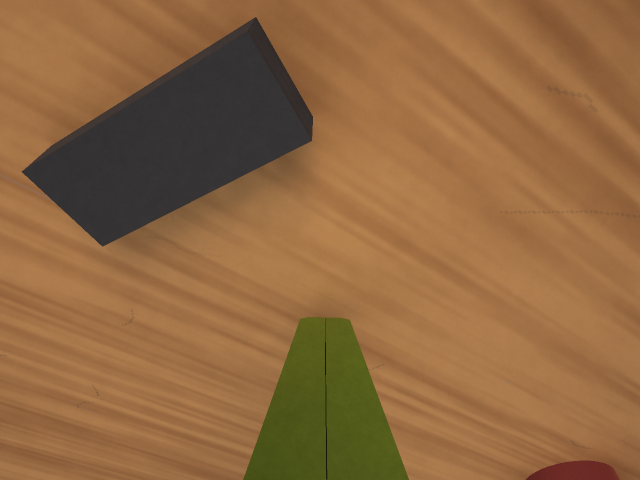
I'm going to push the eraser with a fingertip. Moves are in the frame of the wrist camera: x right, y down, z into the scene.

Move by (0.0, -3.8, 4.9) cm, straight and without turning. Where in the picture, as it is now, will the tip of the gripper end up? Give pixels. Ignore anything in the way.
(323, 204)

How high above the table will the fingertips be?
-5.7 cm

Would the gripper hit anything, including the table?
Yes
